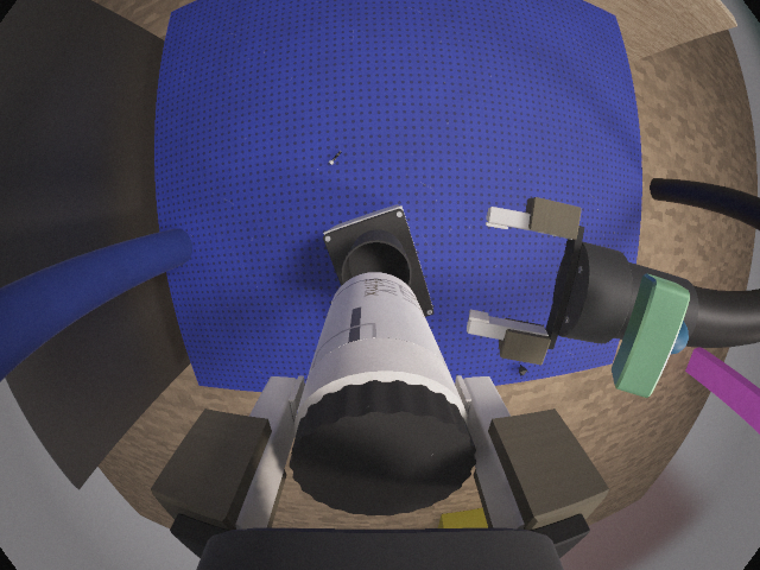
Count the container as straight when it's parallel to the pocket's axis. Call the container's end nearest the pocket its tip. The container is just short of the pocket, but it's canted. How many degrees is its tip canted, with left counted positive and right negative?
+2°
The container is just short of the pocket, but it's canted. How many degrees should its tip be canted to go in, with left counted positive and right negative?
-2°
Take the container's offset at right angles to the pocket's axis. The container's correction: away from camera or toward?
Toward the camera.
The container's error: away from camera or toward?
Away from the camera.
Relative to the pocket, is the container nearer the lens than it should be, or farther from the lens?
Farther
